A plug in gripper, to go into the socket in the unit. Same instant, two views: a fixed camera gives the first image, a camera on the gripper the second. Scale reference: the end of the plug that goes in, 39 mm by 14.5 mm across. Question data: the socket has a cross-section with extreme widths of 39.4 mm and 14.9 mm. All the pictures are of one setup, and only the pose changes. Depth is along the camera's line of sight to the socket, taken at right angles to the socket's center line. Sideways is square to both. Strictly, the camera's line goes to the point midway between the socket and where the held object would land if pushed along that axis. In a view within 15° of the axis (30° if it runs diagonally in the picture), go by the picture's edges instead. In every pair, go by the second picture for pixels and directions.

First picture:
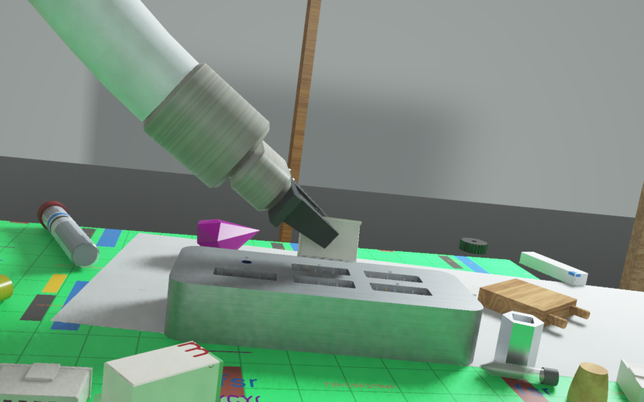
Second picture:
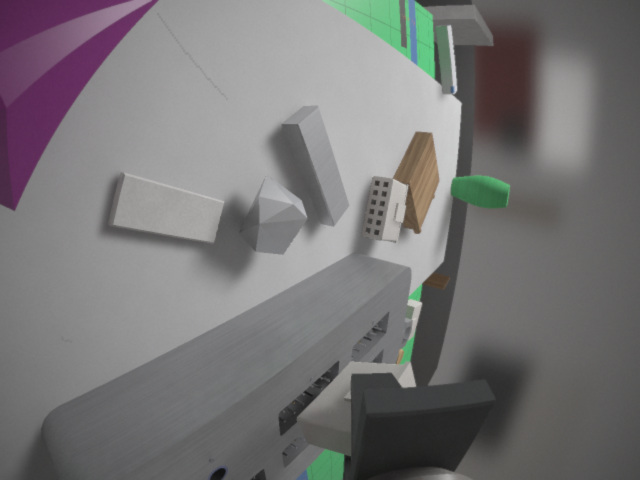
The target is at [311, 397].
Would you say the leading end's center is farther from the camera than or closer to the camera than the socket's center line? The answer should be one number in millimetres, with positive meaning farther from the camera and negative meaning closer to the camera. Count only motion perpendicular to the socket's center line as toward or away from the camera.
1.6
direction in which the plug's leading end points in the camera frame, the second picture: [-0.77, 0.15, 0.62]

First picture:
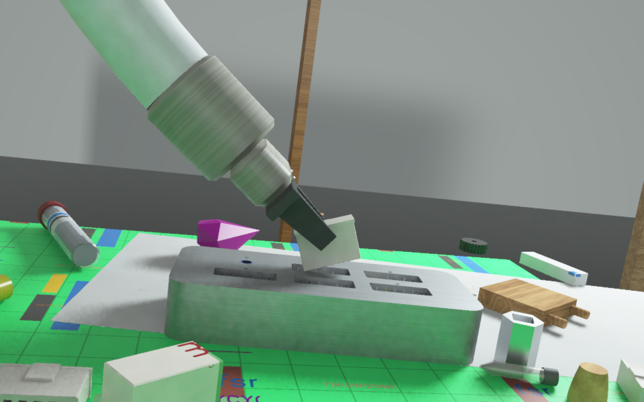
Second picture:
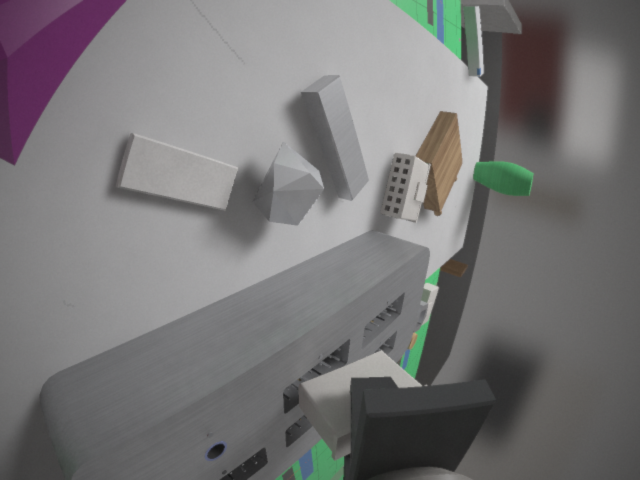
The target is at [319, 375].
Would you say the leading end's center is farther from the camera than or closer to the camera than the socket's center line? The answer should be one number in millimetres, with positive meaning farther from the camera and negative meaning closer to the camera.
5.7
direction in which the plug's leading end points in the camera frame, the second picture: [-0.50, -0.34, 0.79]

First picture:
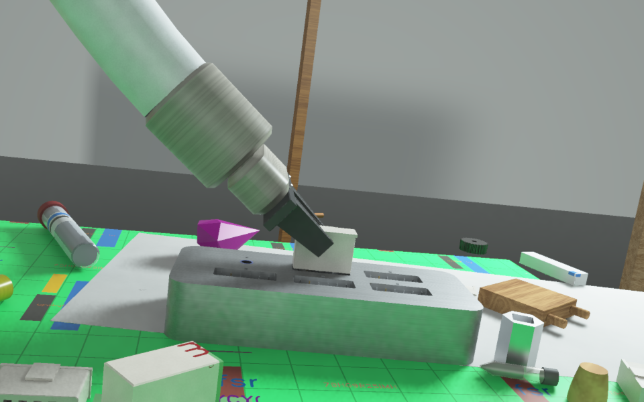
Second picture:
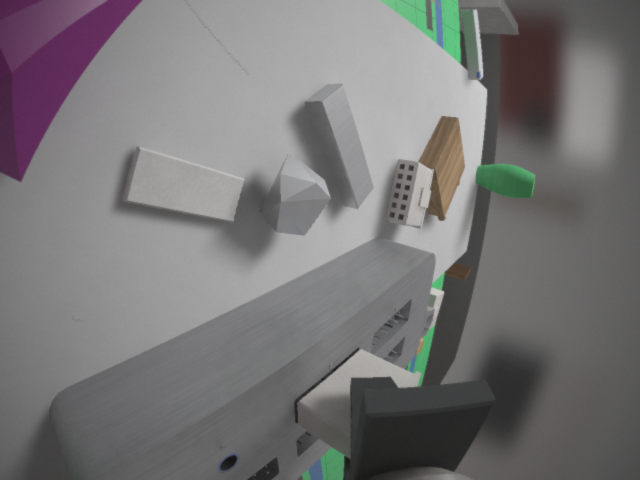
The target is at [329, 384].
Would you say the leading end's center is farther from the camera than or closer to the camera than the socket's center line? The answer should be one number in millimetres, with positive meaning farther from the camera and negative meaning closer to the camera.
0.0
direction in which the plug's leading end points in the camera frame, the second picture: [-0.76, -0.25, 0.60]

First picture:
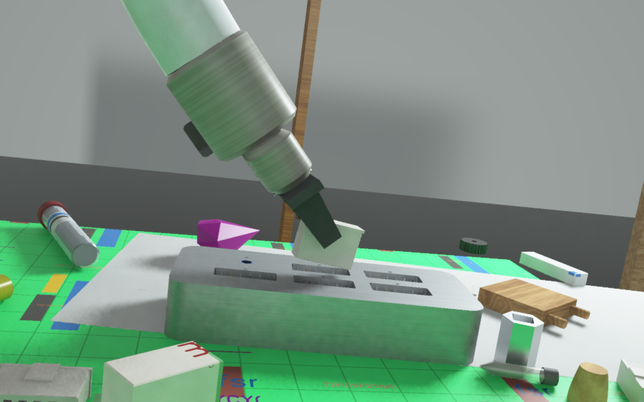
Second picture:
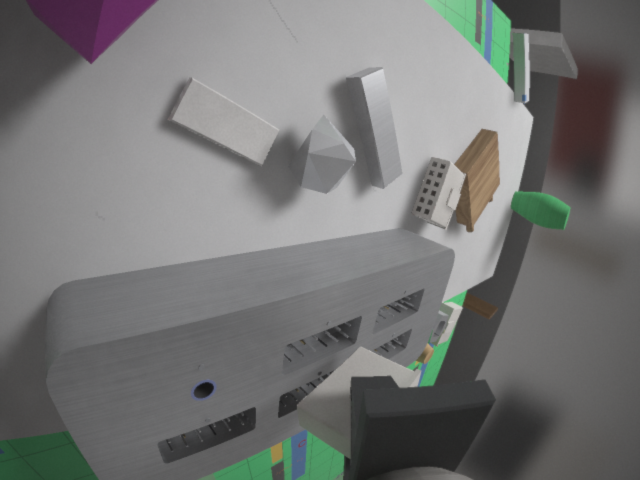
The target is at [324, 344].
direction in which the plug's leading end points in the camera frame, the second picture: [-0.76, -0.25, 0.60]

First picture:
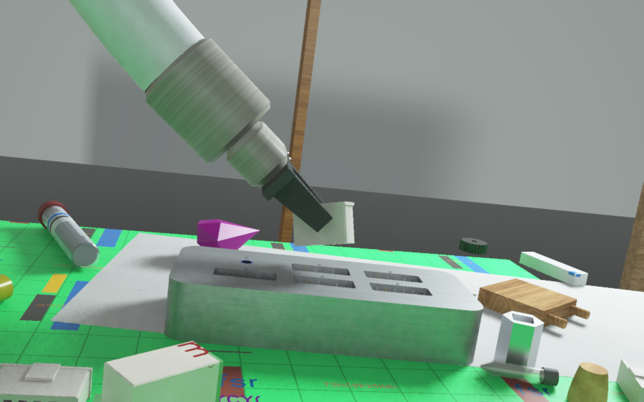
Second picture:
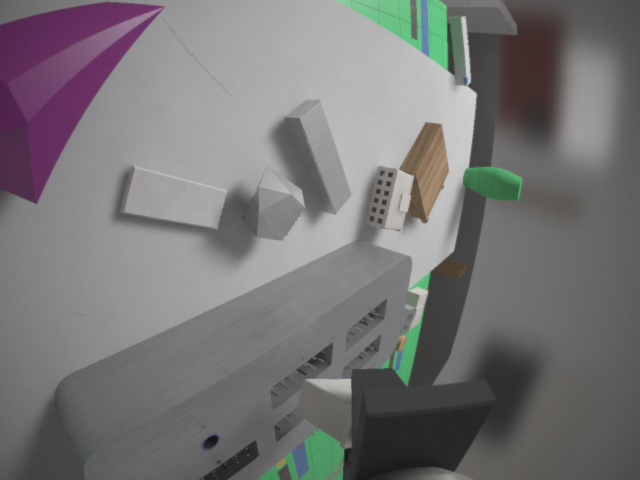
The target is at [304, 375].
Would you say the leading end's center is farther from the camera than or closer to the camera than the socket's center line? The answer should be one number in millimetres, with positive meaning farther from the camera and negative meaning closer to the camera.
0.0
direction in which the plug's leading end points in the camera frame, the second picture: [-0.64, -0.04, 0.77]

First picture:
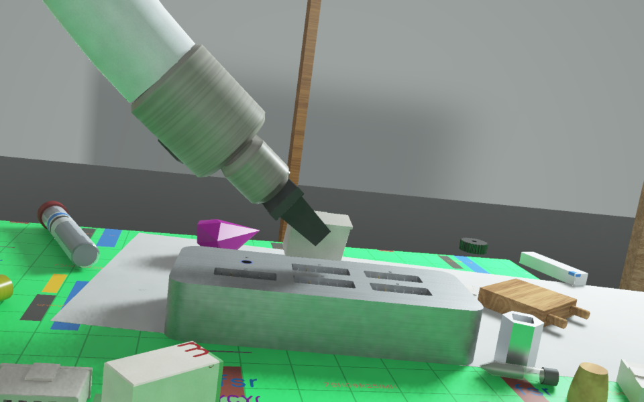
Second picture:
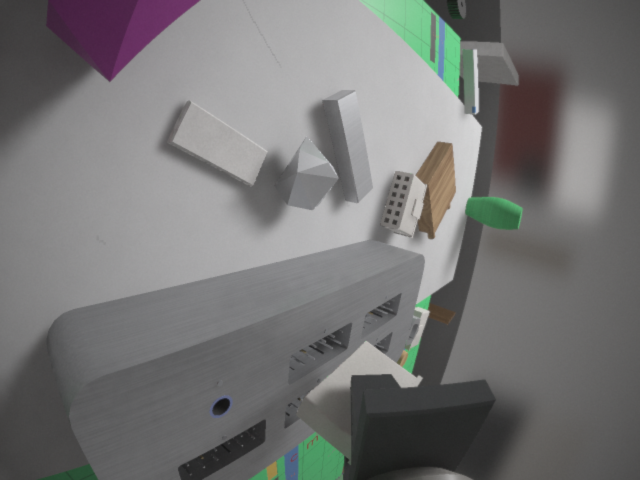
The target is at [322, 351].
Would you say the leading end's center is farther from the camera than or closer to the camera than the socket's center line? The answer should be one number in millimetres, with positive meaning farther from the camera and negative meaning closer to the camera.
-4.7
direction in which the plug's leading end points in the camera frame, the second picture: [-0.74, -0.51, 0.44]
